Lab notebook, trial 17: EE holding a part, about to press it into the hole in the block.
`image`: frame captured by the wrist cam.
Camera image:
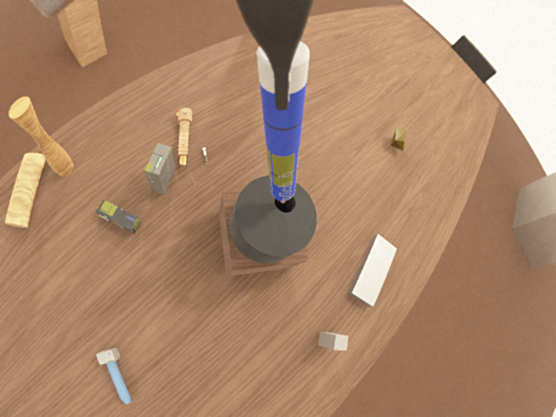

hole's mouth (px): (285, 202)
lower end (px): (282, 202)
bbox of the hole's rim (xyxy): [274, 191, 295, 212]
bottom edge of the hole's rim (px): (285, 212)
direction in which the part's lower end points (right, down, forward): [0.00, 0.29, 0.96]
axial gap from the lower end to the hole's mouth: 1.5 mm
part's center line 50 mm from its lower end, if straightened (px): (305, 175)
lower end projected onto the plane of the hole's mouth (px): (282, 202)
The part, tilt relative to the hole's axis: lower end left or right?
right
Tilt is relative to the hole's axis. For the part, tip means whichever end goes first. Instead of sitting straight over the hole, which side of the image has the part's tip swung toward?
Right
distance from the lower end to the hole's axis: 2.5 mm
